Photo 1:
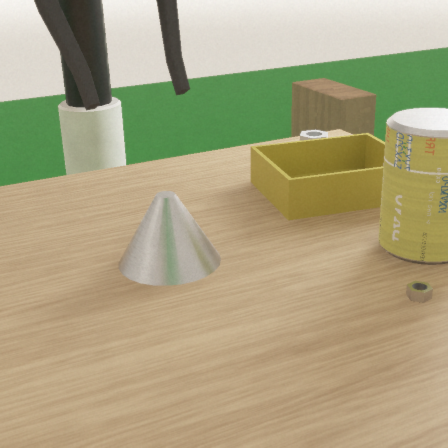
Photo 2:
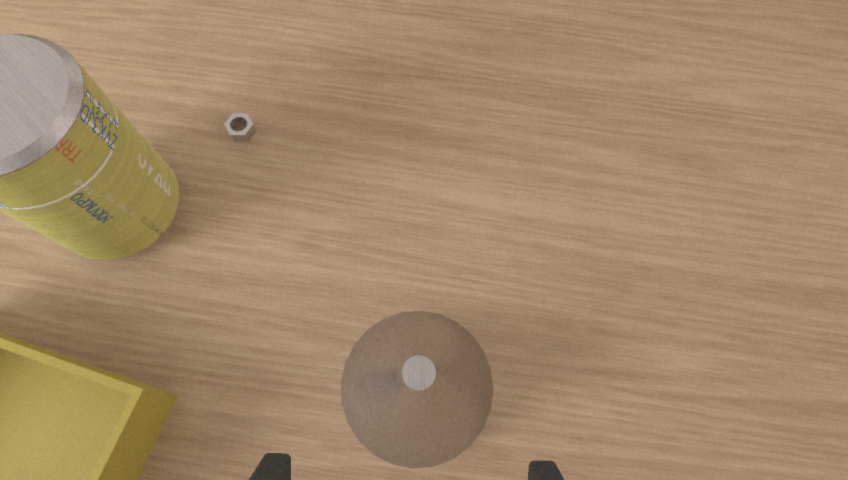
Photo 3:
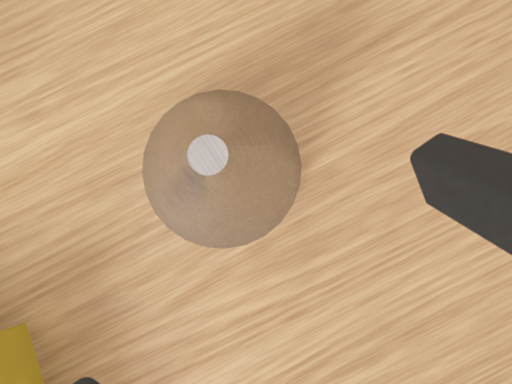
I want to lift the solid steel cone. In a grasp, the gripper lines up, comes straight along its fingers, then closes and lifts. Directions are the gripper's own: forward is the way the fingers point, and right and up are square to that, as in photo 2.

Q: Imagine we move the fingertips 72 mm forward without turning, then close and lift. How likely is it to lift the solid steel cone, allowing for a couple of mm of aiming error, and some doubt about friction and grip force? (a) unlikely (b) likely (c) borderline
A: a

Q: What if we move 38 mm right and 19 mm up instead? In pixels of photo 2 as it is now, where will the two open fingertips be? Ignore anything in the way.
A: [419, 418] and [659, 424]

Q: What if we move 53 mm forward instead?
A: [323, 394] and [500, 400]

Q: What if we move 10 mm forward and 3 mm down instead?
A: [298, 464] and [520, 470]

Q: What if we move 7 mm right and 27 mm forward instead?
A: [329, 429] and [531, 435]
